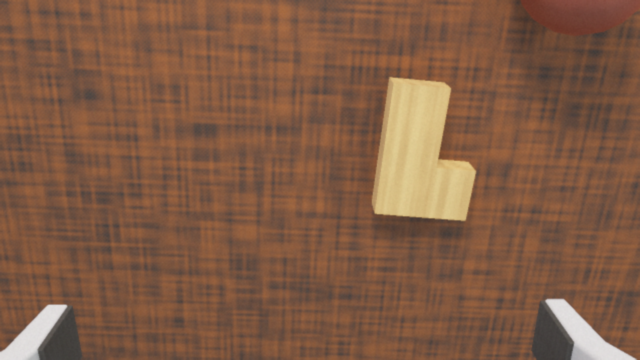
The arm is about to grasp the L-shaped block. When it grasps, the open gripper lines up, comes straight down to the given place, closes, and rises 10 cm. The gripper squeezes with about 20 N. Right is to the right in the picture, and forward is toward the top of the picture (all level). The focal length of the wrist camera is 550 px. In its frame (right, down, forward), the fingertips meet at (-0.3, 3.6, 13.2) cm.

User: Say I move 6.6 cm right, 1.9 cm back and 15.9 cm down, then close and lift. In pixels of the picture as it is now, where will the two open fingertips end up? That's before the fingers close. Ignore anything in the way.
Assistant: (328, 170) and (536, 169)

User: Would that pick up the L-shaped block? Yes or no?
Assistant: No
